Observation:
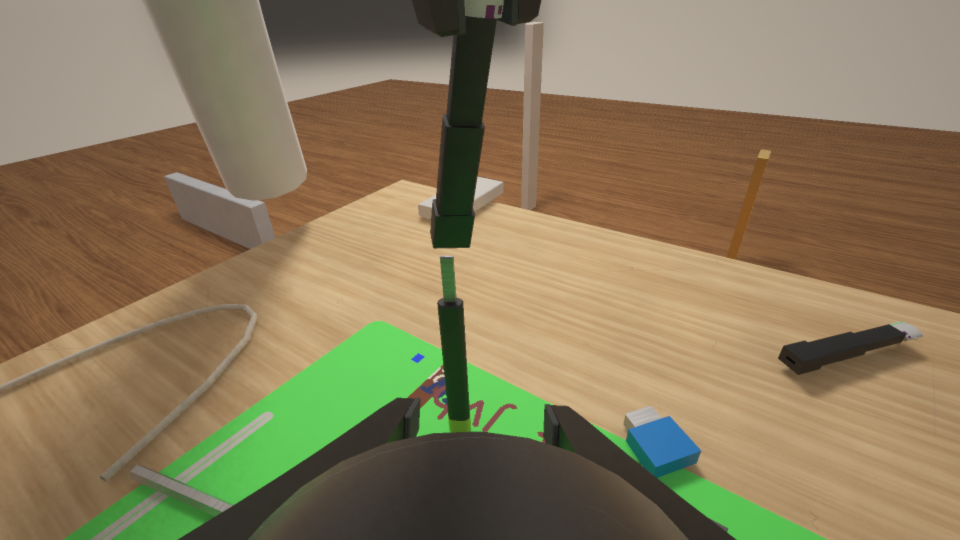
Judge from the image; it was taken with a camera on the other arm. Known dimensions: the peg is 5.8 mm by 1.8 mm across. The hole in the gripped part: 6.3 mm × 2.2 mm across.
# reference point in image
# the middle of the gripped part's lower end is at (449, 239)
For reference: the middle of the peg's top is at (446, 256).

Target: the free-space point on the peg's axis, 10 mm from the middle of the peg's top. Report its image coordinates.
(444, 234)

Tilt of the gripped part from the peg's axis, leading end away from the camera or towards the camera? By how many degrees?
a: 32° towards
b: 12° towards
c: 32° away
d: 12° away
d

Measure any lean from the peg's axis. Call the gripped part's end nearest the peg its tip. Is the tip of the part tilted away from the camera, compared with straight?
Yes

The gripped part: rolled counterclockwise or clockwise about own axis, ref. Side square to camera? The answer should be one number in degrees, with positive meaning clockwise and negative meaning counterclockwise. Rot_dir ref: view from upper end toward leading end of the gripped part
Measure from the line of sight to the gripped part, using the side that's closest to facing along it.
-13

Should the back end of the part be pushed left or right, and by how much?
Left, 8°

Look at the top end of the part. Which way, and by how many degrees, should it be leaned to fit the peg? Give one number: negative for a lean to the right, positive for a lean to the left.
+8°

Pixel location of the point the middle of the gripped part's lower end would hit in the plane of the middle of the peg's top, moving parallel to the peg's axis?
(451, 256)

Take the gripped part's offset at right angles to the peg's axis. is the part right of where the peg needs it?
yes

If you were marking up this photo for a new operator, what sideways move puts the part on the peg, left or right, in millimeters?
Left, 1.8 mm

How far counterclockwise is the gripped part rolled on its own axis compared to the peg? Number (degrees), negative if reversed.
17

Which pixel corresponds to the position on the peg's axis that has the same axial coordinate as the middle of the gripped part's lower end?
(445, 240)

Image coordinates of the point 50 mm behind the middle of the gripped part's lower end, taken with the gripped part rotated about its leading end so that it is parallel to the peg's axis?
(440, 112)

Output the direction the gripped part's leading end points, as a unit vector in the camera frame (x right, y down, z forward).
[-0.14, 0.73, 0.67]
